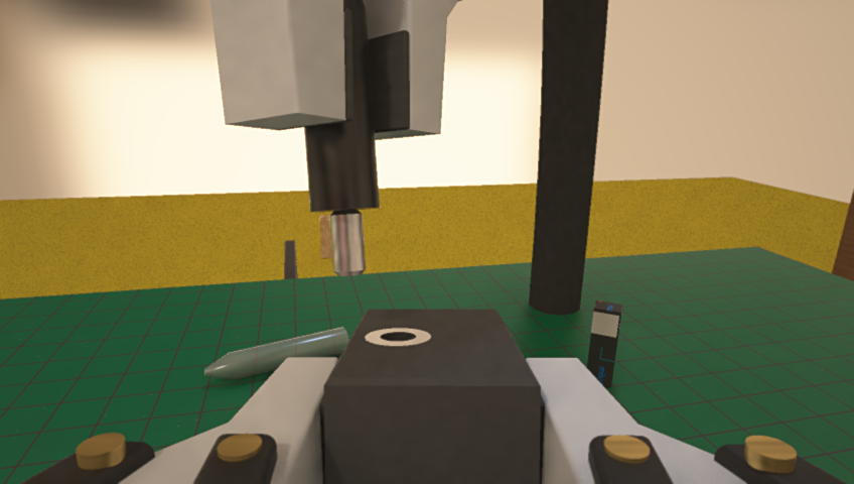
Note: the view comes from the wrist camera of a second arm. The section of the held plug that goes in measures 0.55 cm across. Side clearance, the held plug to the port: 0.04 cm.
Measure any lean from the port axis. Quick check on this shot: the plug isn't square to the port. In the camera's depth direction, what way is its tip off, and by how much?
Toward the camera, 3°
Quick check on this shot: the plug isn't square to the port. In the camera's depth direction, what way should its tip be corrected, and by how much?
Away from the camera, 3°
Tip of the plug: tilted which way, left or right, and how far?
3° to the right
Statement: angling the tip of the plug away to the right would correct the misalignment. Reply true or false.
false
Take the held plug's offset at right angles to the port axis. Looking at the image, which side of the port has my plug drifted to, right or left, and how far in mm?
Left, 8.0 mm
